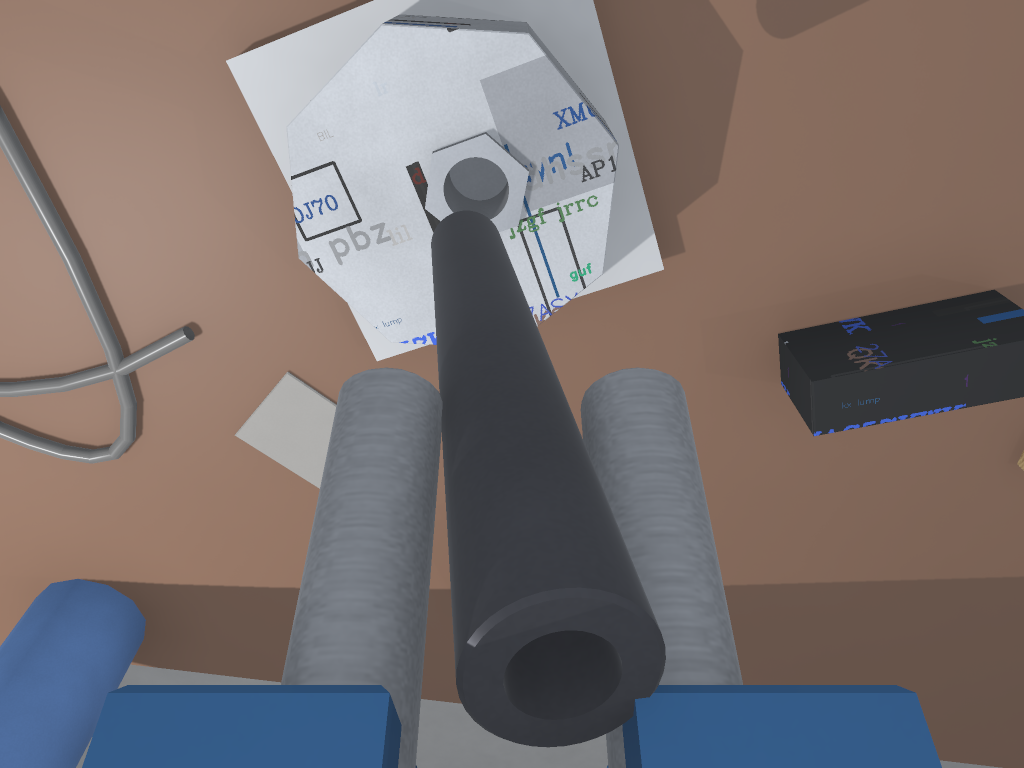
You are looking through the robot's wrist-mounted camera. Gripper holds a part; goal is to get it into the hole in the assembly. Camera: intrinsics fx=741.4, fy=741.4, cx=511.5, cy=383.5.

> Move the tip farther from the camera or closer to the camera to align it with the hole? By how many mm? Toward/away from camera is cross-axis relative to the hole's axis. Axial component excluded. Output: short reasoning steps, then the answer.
Tip at x=466, y=245, hole at x=476, y=190
Gap along the axis ≈ 52.8 mm
Pushed straight in, it lands at x=475, y=187
Its miss has a component of 2.4 px closer to the camera
Scale that way ≈ 3.2 px/mm
Offset = 2.4 / 3.2 = 0.7 mm
=> 0.7 mm farther

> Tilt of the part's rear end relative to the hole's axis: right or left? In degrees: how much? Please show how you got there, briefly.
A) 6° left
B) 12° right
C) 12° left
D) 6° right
Tip at x=466, y=245
50 mm back along its center line: x=481, y=313
If it were straight, that would be at x=452, y=335
The difference has a component of 25.6 px right
At about 5.32 px/mm, that's 25.6 / 5.32 = 4.8 mm
Its rear end leans asin(4.8 / 50) = 6° that way, so its tip points left
=> D

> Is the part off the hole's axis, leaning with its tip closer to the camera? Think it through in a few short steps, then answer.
Tip at x=466, y=245
50 mm back along its center line: x=481, y=313
If it were straight, that would be at x=452, y=335
The difference has a component of 24.6 px closer to the camera
At about 4.79 px/mm, that's 24.6 / 4.79 = 5.1 mm
Its rear end leans asin(5.1 / 50) = 6° that way, so its tip points farther from the camera
=> no
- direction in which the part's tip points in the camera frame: [-0.11, -0.42, 0.90]
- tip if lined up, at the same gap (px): x=467, y=248
